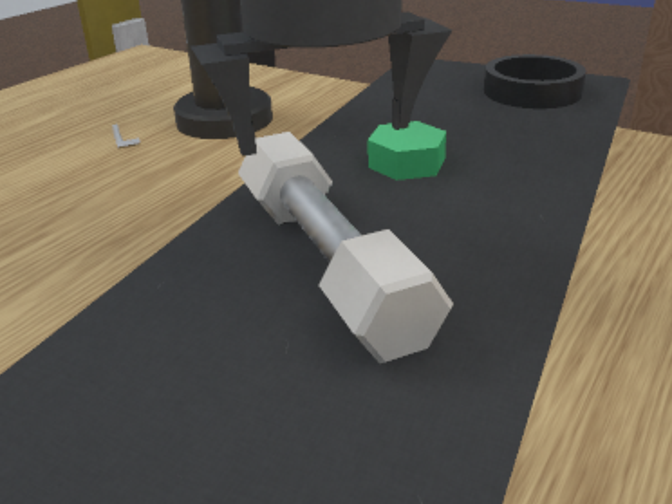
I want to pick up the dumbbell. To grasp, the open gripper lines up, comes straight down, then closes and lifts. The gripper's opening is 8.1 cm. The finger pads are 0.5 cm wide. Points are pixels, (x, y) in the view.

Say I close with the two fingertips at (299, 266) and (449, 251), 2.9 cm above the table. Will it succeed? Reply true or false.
false
